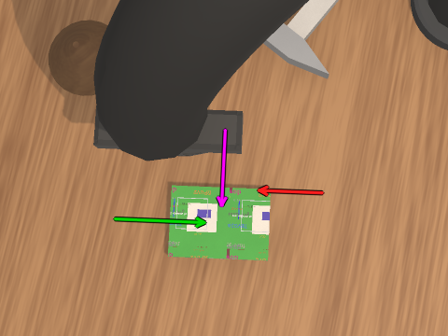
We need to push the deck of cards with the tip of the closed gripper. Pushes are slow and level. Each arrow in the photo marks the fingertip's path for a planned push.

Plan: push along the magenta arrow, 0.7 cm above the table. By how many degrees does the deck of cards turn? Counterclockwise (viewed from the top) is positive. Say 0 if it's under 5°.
0
